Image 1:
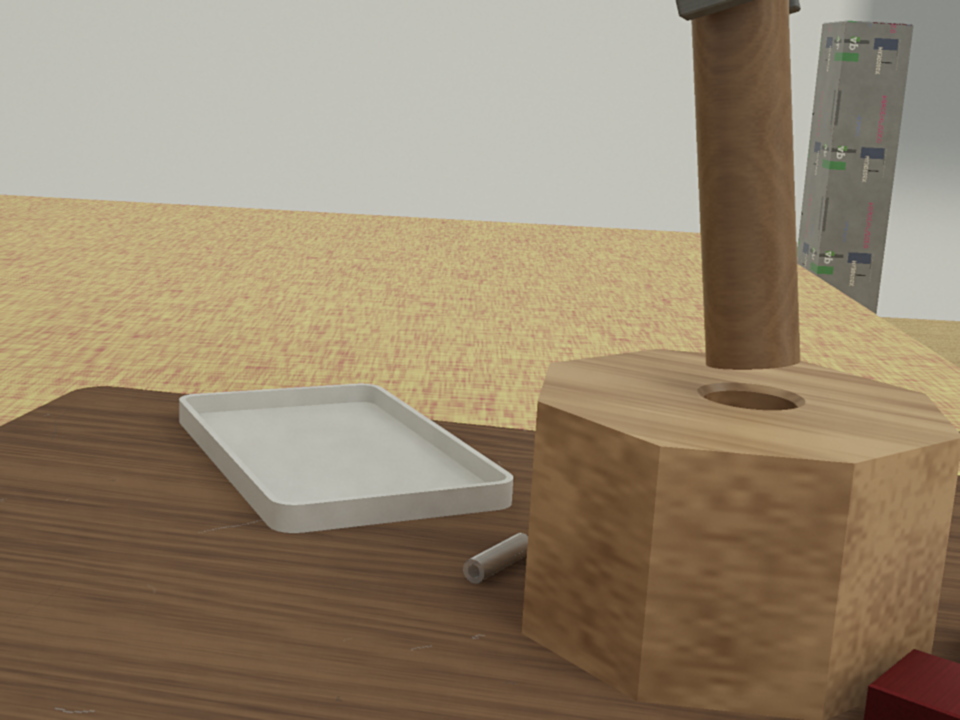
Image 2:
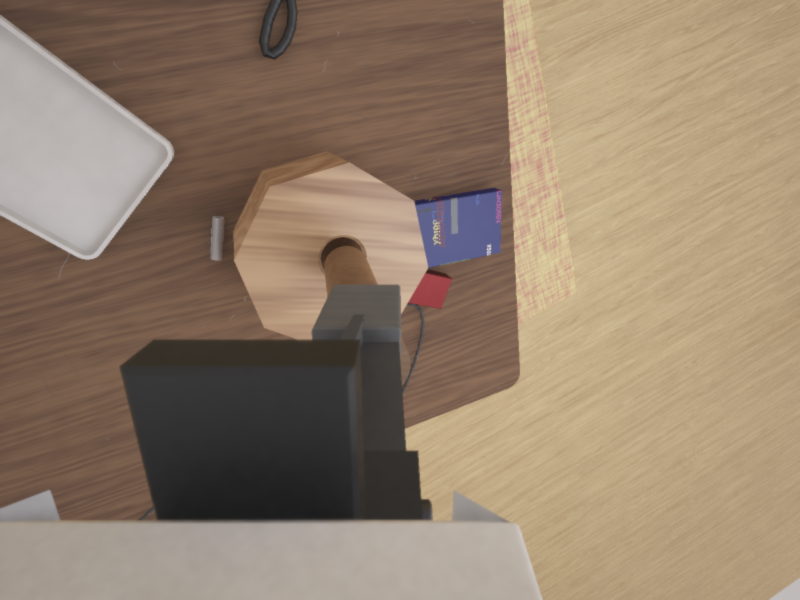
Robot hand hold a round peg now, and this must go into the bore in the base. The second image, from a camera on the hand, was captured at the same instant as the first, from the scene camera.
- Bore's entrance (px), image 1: [751, 395]
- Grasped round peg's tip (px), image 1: [752, 362]
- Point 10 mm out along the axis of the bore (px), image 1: [754, 362]
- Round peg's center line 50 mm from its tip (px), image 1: [746, 188]
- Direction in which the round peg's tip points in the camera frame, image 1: [0.07, 0.99, 0.13]
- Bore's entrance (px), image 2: [342, 259]
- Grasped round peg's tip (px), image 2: [346, 267]
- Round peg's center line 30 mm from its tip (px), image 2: [350, 283]
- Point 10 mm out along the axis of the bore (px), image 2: [346, 264]
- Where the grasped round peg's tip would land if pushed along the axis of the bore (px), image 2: [342, 262]
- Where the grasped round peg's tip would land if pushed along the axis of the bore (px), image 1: [749, 397]

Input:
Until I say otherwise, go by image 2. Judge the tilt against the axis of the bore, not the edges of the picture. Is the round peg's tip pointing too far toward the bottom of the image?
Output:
Yes

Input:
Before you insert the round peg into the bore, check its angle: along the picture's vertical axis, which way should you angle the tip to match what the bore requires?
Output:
Up

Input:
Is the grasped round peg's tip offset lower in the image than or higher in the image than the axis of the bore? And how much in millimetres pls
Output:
Lower, 2 mm

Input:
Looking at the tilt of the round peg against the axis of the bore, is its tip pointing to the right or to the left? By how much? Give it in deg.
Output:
Right, 8°
